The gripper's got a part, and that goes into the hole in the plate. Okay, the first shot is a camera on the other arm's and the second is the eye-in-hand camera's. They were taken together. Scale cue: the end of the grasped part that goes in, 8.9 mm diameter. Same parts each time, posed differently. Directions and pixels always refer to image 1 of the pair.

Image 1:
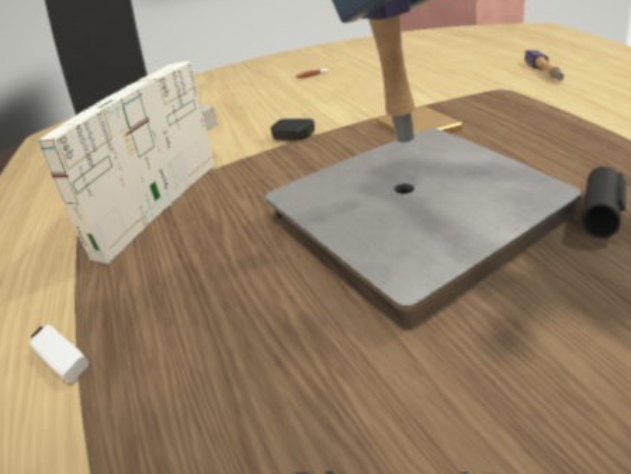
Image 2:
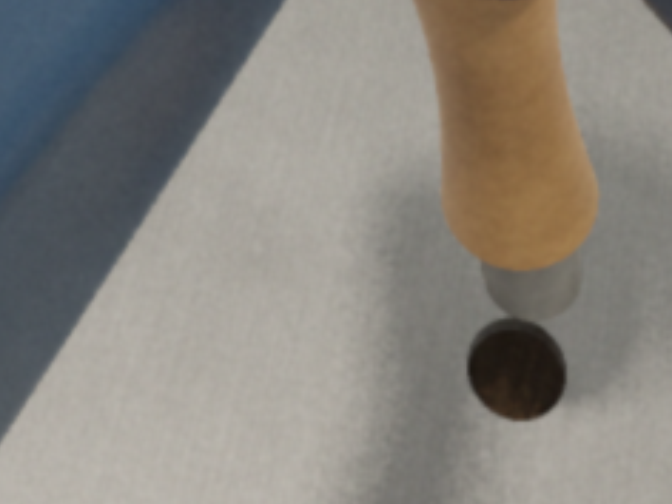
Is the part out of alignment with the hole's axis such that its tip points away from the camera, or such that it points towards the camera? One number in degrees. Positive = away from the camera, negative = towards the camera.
4
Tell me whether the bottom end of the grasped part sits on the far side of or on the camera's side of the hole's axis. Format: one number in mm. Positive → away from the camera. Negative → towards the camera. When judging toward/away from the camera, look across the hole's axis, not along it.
-1.0
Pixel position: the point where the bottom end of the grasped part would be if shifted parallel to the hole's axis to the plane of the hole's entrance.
(407, 189)

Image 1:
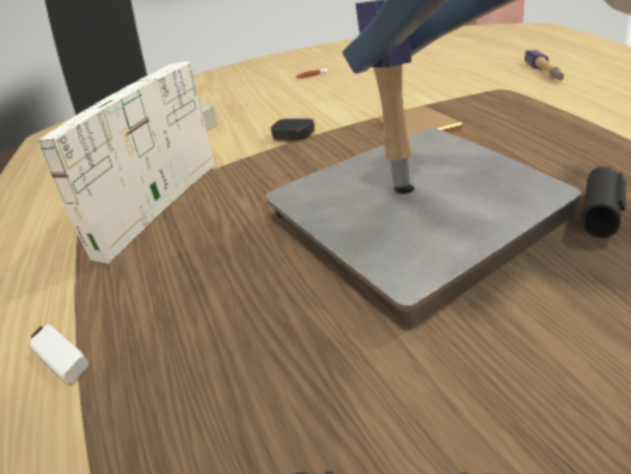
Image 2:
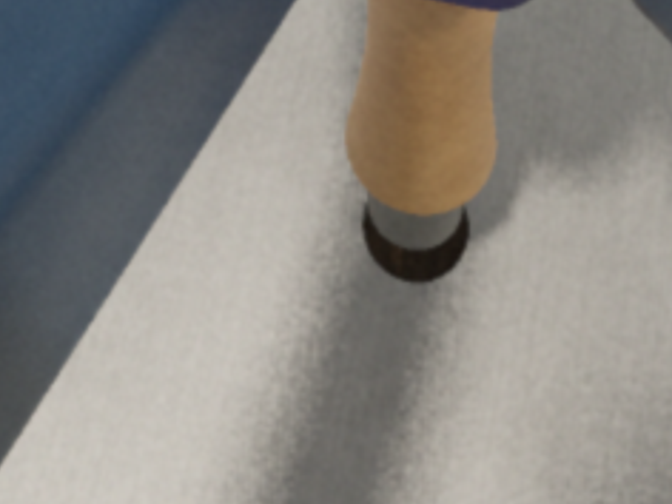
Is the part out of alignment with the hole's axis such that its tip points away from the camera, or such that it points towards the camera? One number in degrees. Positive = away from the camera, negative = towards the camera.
-6
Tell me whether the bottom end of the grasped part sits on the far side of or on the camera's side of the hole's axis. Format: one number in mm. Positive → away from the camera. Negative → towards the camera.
0.8
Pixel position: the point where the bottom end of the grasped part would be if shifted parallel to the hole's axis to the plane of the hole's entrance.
(401, 188)

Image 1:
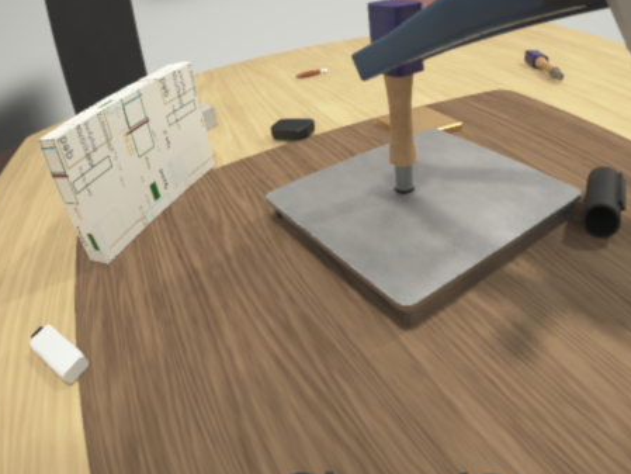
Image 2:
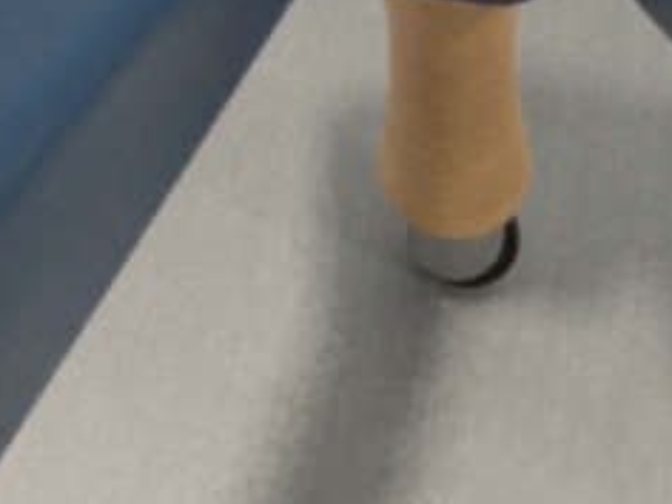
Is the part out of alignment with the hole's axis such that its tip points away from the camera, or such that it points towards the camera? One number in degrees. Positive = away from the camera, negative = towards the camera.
3
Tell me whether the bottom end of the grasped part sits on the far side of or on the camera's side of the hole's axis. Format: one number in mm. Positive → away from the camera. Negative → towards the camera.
-1.6
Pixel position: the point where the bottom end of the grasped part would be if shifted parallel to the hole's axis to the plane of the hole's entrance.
(404, 190)

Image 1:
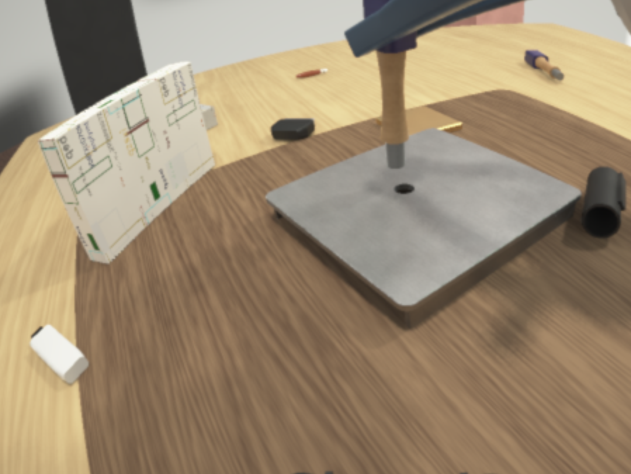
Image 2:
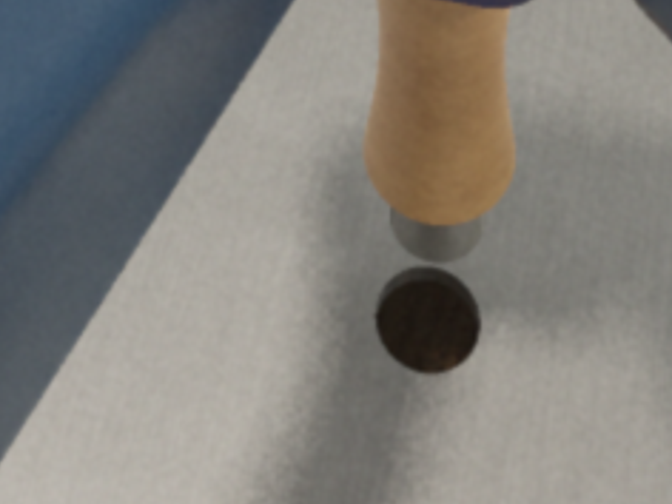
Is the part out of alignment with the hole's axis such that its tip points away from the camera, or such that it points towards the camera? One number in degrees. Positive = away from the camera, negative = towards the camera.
4
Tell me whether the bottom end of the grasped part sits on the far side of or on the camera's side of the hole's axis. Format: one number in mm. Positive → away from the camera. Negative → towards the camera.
3.2
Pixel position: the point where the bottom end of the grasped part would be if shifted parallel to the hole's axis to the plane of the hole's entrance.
(396, 185)

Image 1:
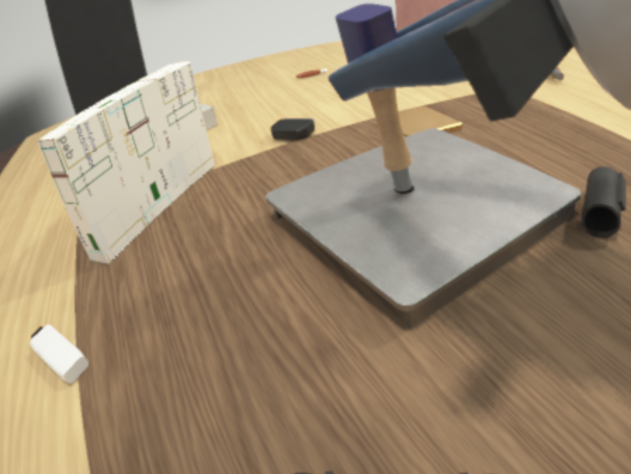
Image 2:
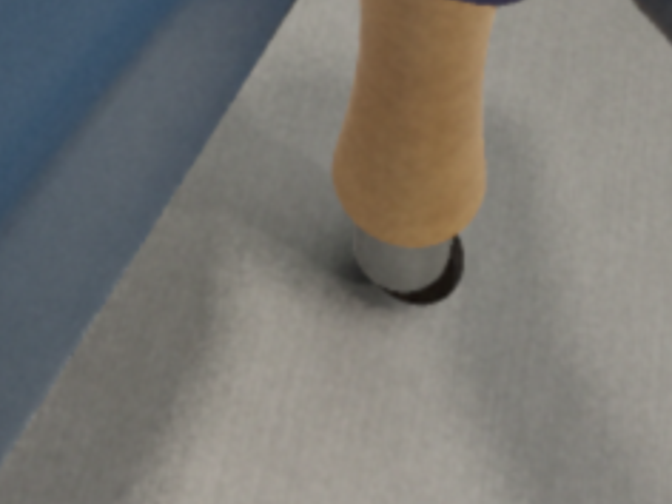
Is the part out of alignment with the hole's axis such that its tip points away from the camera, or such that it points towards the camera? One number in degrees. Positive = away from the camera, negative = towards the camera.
11
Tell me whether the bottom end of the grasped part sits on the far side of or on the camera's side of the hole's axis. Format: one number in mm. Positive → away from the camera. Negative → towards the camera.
-2.2
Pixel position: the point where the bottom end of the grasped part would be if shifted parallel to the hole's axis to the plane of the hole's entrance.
(403, 191)

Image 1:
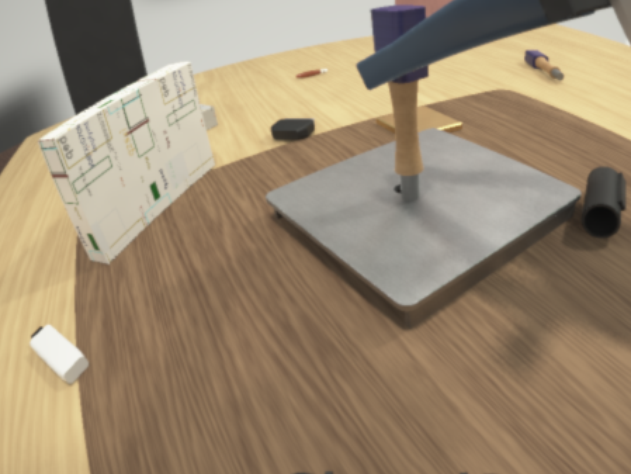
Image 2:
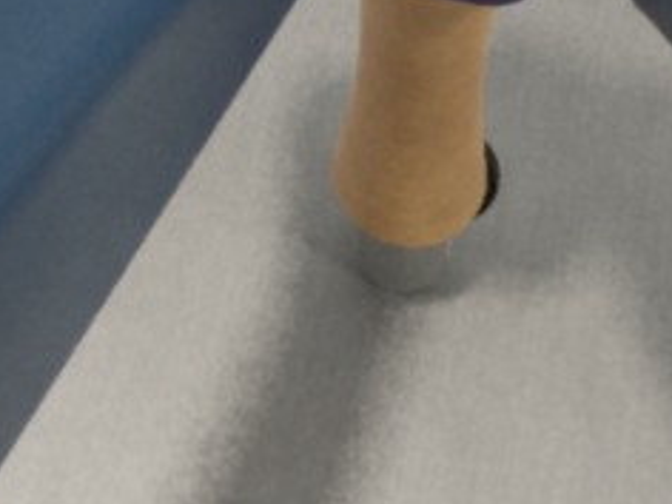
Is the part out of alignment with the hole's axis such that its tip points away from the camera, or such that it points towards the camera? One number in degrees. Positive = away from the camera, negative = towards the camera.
0
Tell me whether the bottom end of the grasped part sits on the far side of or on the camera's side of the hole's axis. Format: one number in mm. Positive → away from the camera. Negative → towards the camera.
-8.0
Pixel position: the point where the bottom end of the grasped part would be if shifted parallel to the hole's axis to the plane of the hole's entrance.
(410, 196)
